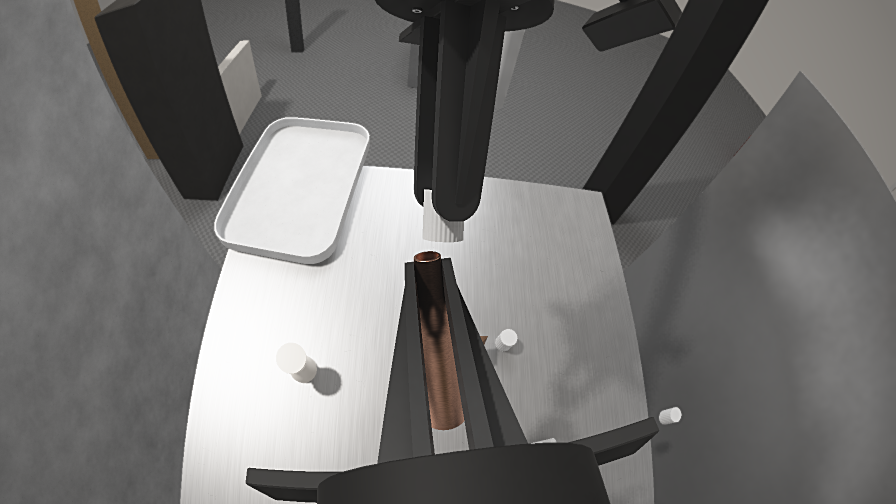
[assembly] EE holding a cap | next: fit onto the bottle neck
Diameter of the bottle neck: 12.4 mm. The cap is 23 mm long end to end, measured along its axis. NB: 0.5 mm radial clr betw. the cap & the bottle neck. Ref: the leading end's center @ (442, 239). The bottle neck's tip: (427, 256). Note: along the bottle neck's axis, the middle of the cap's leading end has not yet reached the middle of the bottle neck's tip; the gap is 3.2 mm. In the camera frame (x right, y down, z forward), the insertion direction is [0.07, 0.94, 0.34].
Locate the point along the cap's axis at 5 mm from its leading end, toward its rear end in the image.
(443, 228)
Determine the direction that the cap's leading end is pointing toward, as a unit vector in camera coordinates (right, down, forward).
[-0.04, 0.99, 0.15]
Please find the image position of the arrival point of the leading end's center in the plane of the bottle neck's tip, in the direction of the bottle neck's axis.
(443, 245)
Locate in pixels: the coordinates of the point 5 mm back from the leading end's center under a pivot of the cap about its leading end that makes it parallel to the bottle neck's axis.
(442, 229)
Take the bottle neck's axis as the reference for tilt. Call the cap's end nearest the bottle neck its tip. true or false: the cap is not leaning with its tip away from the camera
true
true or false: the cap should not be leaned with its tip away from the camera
false
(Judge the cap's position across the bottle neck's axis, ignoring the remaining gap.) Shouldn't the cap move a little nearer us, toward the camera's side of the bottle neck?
Yes
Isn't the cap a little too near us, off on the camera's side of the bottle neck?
No
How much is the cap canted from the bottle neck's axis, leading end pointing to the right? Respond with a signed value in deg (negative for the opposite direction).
-7
